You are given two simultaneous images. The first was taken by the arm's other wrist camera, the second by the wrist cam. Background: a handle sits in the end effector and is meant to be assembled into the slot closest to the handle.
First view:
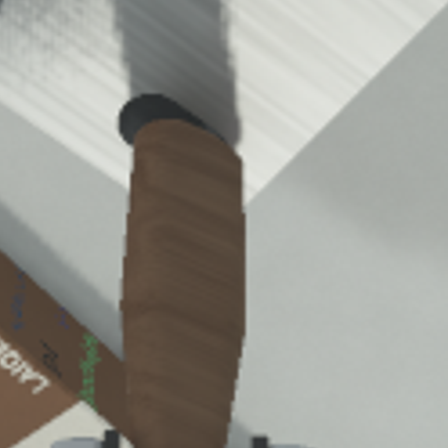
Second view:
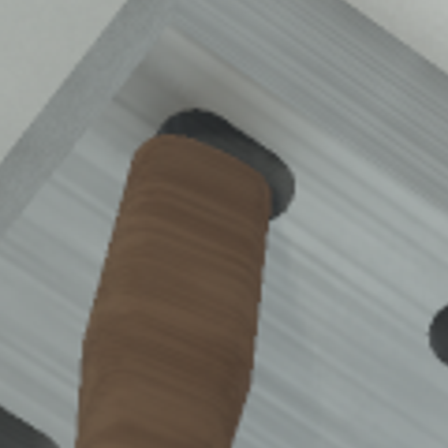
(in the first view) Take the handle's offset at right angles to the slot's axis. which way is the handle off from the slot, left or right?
right

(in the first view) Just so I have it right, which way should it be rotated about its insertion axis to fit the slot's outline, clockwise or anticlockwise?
Clockwise

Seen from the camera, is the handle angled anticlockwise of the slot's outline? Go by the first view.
Yes

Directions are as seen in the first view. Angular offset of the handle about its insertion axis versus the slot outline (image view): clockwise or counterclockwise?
counterclockwise
